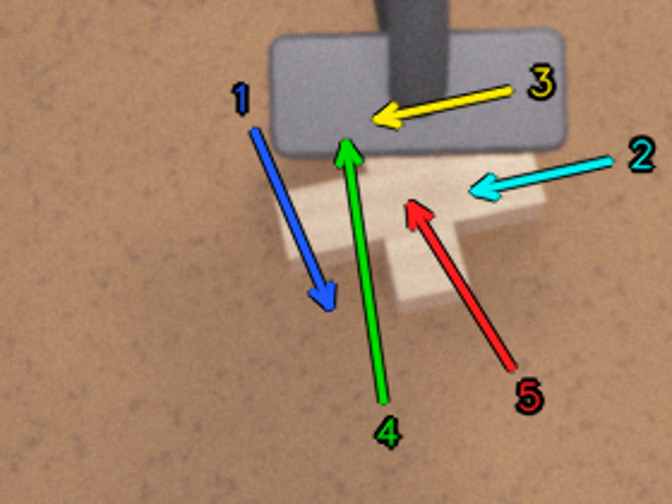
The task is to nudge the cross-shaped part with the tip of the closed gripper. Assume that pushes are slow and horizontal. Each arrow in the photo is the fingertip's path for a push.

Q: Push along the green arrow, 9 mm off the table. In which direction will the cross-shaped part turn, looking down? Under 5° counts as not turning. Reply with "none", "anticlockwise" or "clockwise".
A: clockwise
